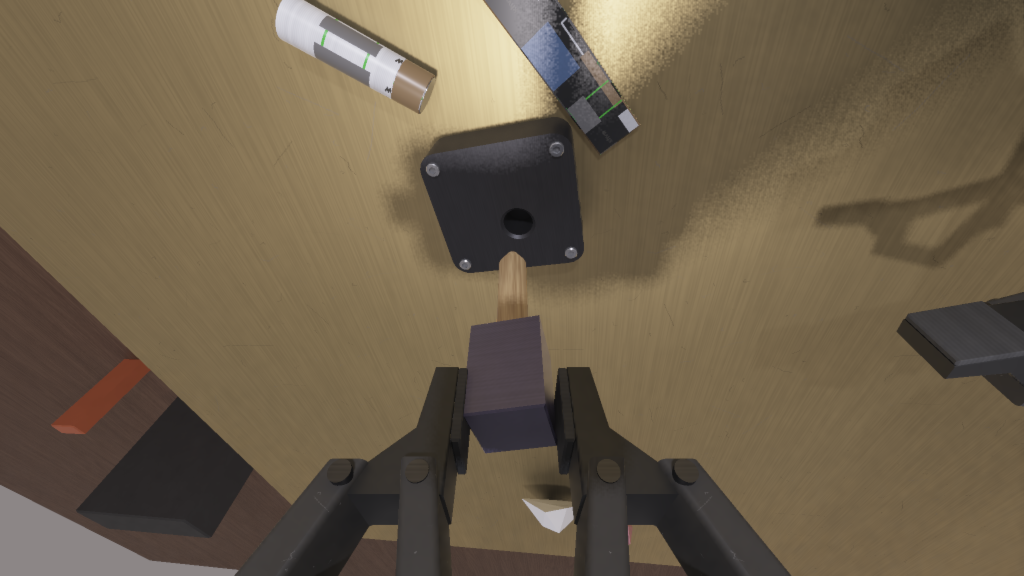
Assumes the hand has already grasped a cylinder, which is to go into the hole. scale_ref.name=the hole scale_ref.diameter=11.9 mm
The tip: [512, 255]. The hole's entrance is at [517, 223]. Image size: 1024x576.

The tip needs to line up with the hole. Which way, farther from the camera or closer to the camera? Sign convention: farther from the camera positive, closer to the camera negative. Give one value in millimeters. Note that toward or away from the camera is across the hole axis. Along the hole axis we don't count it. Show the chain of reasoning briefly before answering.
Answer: Tip at [512, 255], hole at [517, 223]
Gap along the axis ≈ 16.7 mm
Pushed straight in, it lands at [516, 232]
Its miss has a component of 8.3 px farther from the camera
Scale that way ≈ 2.14 px/mm
Offset = 8.3 / 2.14 = 3.9 mm
Answer: -3.9
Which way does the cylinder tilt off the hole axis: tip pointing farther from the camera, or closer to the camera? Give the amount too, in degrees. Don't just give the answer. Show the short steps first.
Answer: If it were straight, the cylinder would be seen about 35° from end-on
It's seen about 37° from end-on
Its tail end leans 37 - 35 = 2° farther from the camera, so its tip points closer to the camera
Answer: 2° closer
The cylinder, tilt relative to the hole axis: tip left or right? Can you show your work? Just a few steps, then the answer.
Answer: Tip at [512, 255]
50 mm back along its center line: [512, 363]
If it were straight, that would be at [493, 358]
The difference has a component of 19.7 px right
At about 3.59 px/mm, that's 19.7 / 3.59 = 5.5 mm
Its tail end leans asin(5.5 / 50) = 6° that way, so its tip points left
Answer: left
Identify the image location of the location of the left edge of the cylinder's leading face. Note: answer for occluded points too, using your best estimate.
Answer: [507, 254]
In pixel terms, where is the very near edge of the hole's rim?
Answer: [520, 210]
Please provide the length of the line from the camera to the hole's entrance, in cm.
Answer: 16.0 cm
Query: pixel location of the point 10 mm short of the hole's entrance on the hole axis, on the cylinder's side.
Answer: [515, 237]
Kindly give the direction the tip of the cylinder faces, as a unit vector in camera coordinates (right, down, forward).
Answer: [0.00, -0.66, 0.75]
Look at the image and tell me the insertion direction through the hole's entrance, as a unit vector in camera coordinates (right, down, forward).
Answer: [0.11, -0.63, 0.77]
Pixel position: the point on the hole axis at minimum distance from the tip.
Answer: [513, 246]
